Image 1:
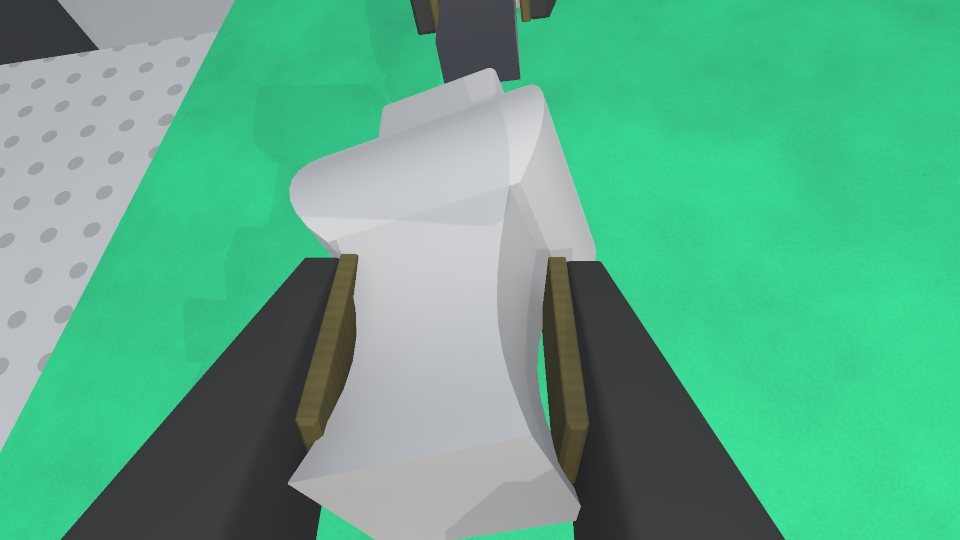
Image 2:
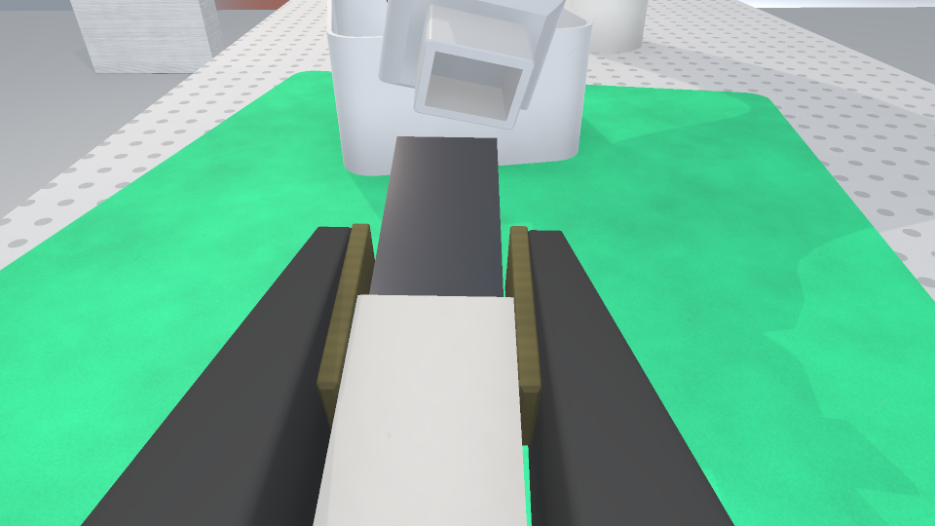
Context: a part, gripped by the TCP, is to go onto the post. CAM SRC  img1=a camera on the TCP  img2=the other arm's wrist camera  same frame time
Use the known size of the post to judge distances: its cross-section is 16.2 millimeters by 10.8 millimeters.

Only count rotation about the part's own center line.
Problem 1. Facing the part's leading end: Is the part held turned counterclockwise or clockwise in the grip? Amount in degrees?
clockwise, 21°
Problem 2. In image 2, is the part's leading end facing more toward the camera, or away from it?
toward
